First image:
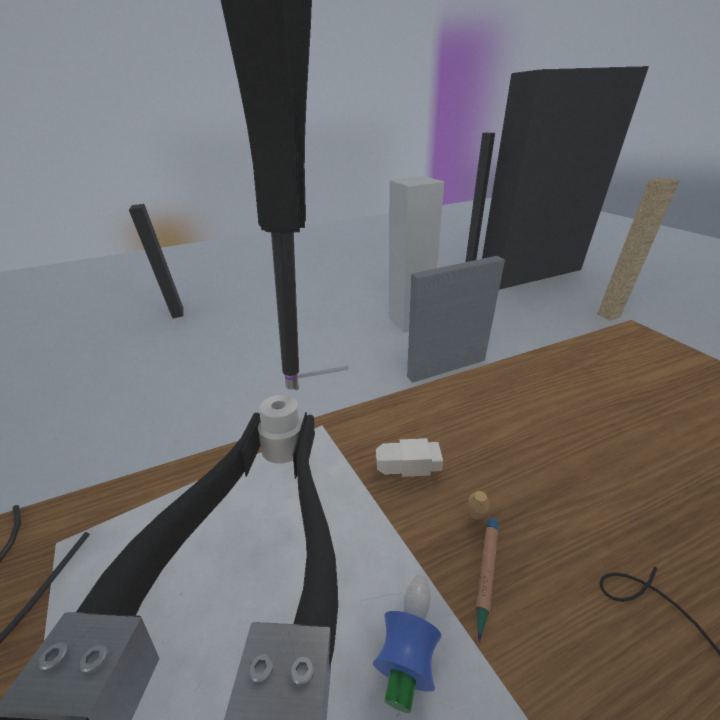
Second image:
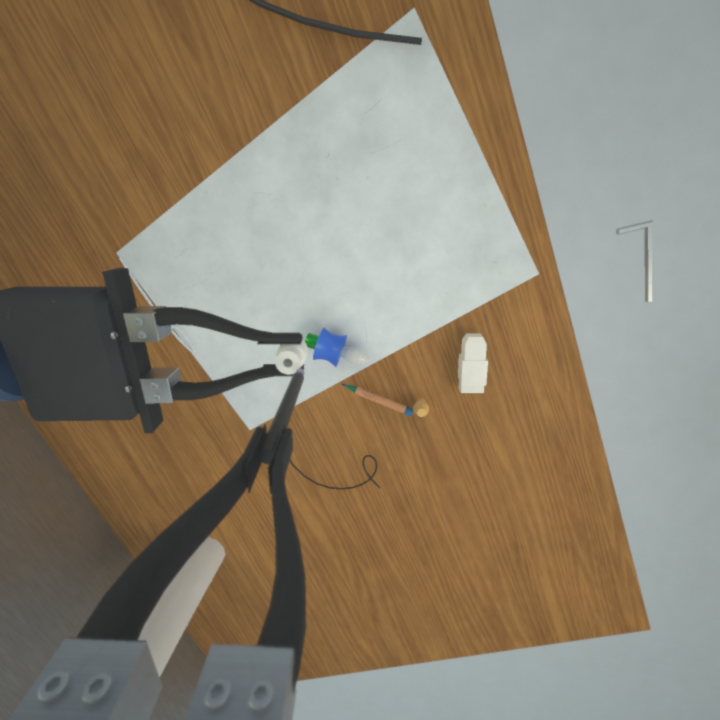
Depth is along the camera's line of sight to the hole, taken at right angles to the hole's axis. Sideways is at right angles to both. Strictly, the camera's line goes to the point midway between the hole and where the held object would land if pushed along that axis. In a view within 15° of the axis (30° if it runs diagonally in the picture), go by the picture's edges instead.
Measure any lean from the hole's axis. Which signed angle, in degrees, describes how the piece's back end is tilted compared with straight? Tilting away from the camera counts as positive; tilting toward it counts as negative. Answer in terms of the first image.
-2°
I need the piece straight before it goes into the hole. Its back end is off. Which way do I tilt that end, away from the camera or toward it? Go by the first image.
Away from the camera.
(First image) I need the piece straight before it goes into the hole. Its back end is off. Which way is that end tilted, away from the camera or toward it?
Toward the camera.
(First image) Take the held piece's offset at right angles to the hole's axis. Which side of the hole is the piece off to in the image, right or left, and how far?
Right, 6.0 mm
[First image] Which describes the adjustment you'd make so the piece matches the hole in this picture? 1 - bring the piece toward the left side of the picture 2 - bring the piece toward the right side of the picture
1
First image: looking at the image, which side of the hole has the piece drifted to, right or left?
right
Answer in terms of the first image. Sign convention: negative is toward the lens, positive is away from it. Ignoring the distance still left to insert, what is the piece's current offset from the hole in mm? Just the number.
6.4
